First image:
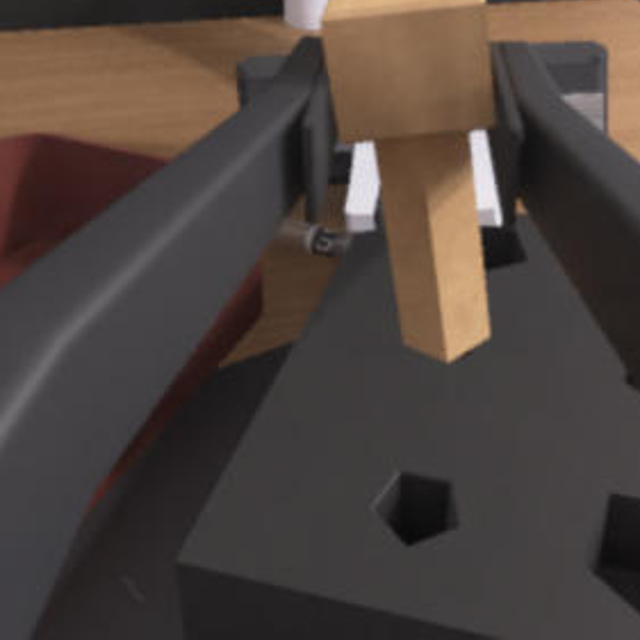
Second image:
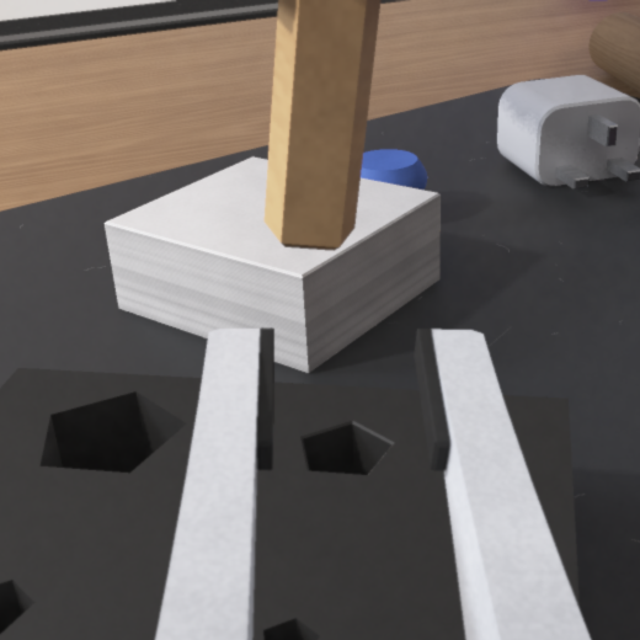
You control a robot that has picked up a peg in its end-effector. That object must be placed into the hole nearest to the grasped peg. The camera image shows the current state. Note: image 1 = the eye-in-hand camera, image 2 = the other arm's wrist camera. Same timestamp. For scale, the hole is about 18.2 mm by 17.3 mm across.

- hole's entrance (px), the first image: (417, 505)
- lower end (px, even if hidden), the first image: (447, 335)
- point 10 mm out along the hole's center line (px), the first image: (418, 470)
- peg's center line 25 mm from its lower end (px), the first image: (432, 223)
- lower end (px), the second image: (309, 236)
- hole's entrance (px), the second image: (344, 448)
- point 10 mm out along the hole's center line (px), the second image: (342, 405)
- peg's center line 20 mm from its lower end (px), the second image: (319, 123)
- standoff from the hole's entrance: 0.0452 m
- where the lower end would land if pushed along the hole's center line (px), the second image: (322, 447)
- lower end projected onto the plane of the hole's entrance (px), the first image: (438, 508)

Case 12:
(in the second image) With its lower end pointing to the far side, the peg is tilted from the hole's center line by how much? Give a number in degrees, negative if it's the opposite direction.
-1

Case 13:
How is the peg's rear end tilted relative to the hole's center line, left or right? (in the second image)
right

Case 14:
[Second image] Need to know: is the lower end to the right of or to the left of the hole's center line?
left

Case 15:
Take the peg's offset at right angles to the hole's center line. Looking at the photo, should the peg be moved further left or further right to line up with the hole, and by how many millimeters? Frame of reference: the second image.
Further right, 4.4 mm

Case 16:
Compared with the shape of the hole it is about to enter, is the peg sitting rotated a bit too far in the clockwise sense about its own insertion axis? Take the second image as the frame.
No

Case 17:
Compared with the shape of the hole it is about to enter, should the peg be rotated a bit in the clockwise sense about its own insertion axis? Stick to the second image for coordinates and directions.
Yes
